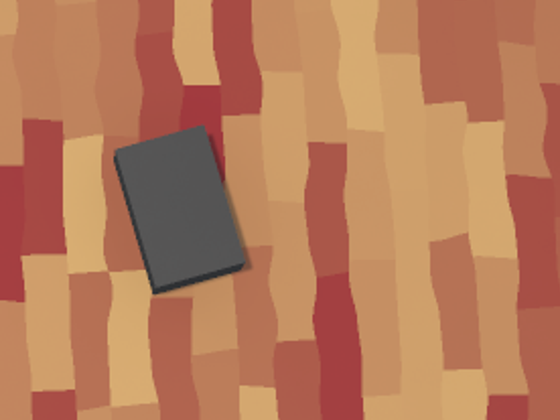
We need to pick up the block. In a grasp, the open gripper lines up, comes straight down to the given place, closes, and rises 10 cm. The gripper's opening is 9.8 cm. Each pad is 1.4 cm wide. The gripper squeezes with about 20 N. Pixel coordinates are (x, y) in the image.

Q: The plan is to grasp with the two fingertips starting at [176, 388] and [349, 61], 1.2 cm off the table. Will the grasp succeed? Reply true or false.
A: false
